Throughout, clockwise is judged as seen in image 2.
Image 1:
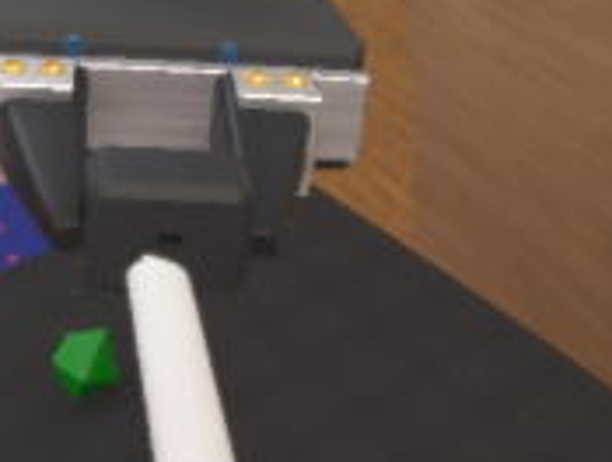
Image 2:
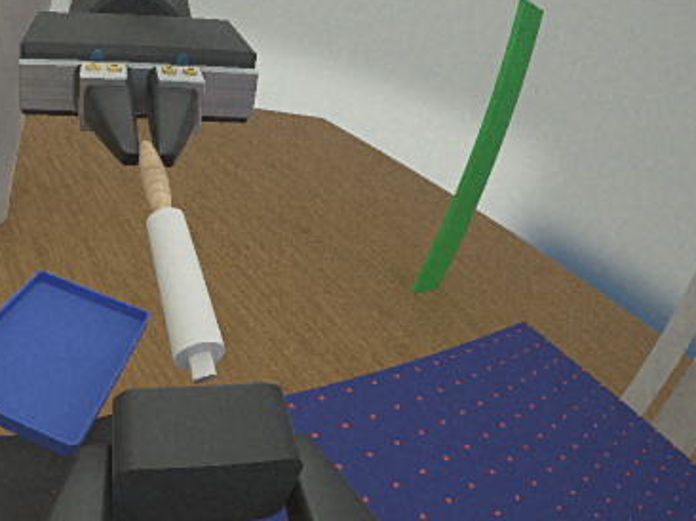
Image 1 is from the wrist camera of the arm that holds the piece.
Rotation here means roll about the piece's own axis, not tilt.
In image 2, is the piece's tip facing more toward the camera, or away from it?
toward
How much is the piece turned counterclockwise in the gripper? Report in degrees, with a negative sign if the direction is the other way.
22
